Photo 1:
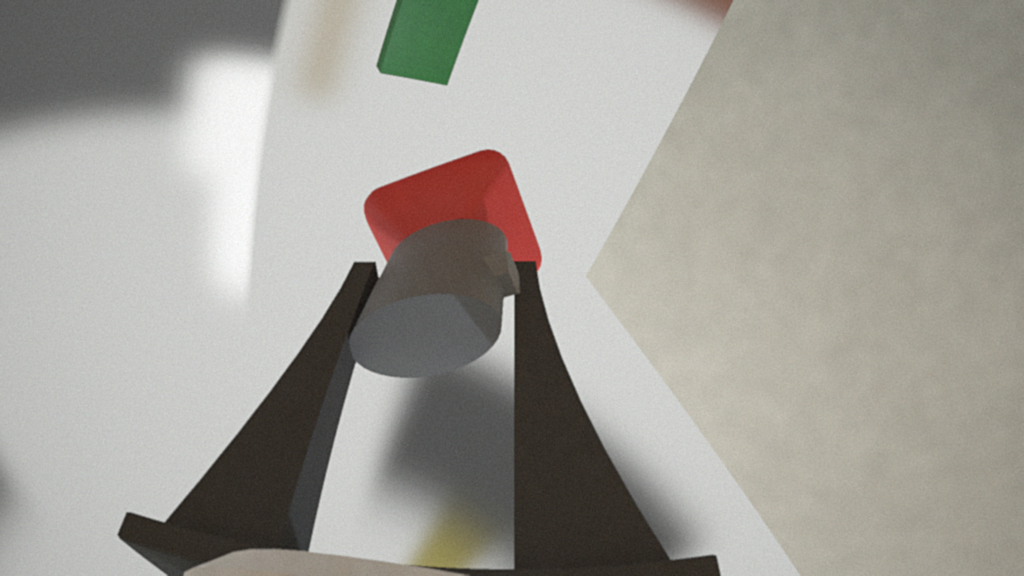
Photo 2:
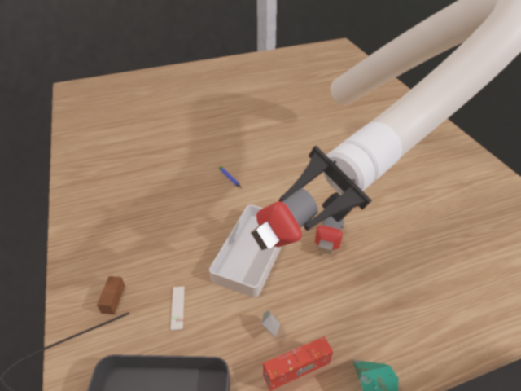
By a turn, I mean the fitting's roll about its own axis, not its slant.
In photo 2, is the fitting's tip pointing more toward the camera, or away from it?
toward

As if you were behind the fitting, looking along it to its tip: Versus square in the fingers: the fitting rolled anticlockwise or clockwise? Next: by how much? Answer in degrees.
19° anticlockwise

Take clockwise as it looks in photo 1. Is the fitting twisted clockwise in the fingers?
no

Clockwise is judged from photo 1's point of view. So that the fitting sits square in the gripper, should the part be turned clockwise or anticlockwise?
clockwise

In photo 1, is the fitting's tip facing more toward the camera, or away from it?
away
